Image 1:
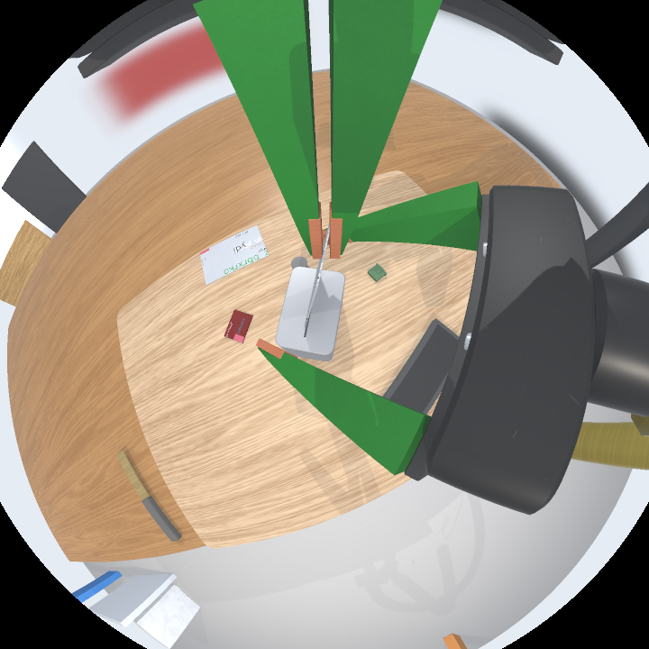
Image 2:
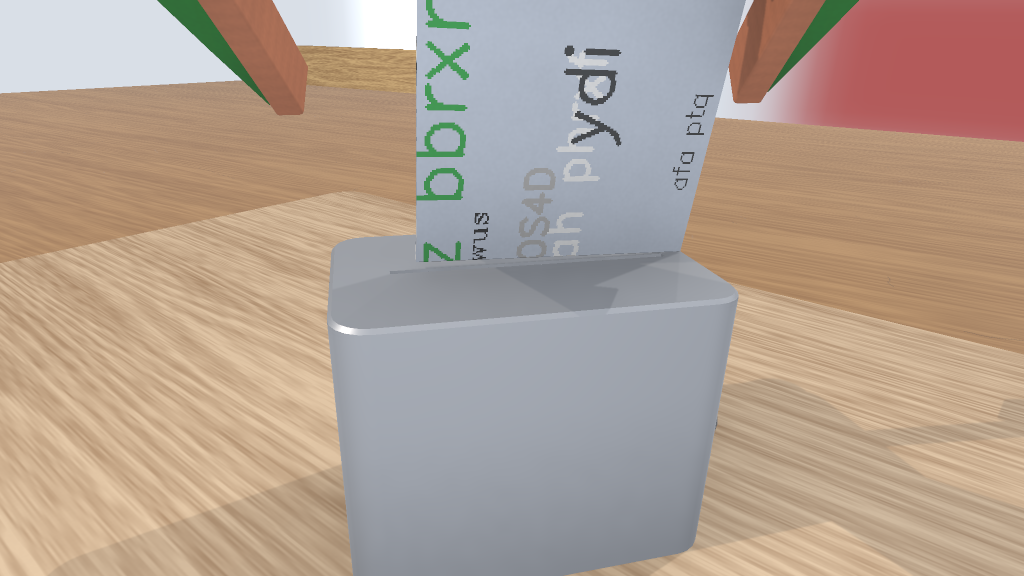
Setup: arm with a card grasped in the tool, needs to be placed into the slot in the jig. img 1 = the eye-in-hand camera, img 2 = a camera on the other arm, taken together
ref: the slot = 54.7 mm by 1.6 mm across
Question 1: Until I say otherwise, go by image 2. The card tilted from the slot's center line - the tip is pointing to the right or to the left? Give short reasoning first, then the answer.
Tip at [554, 255]
30 mm back along its center line: [576, 101]
If it were straight, that would be at [562, 96]
The difference has a component of 12.7 px to the right
At about 5.77 px/mm, that's 12.7 / 5.77 = 2.2 mm
Its back end leans asin(2.2 / 30) = 4° that way, so its tip points to the left
Final answer: left
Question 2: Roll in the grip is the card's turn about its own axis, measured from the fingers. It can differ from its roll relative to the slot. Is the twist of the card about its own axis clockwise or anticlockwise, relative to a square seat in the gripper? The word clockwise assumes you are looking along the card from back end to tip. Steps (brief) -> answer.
Across its tip, its midline runs from [423, 261] to [673, 251]
Square in the fingers, that would run from [429, 275] to [660, 239]
So it's rolled about 11° clockwise
Final answer: clockwise
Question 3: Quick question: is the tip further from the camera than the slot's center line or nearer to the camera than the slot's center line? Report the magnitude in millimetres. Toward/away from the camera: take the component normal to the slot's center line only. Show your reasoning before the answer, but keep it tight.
Image 2: tip at [554, 255], slot at [533, 263]
Image 1: tip at [311, 298], slot at [311, 304]
Let g be the gap along the axis, d the offset away from image 2's camera, and s the offset to the right in image 2
s ≈ 4.0 mm
In image 2 it looks 1.6 mm out along the axis: 0.94 g + 0.34 d - 0.01 s = 1.6
In image 1 it looks 0.7 mm across the axis (right is positive): -0.75 d + 0.66 s = 0.7
Solving: g = 0.8 mm, d = 2.6 mm
Final answer: further, 2.6 mm
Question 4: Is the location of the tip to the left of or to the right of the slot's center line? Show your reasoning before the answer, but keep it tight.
Tip at [554, 255], slot at [533, 263]
Gap along the axis ≈ 0.8 mm
Pushed straight in, it lands at [554, 259]
Its miss has a component of 20.3 px to the right
Scale that way ≈ 5.14 px/mm
Offset = 20.3 / 5.14 = 3.9 mm
Final answer: right
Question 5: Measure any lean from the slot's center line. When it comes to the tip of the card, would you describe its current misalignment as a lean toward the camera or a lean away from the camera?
Away
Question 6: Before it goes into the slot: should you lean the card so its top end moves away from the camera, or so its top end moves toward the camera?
away
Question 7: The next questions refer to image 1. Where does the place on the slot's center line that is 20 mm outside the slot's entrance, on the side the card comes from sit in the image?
[309, 294]
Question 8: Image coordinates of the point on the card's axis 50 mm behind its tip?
[318, 269]
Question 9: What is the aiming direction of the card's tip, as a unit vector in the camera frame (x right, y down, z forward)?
[-0.15, 0.24, 0.96]
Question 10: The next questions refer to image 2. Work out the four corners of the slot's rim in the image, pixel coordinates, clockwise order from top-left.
[394, 270], [657, 253], [661, 256], [394, 273]
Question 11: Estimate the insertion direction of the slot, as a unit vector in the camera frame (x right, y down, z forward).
[-0.02, 0.92, 0.38]
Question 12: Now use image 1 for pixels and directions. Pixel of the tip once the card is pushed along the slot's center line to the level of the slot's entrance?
[311, 298]
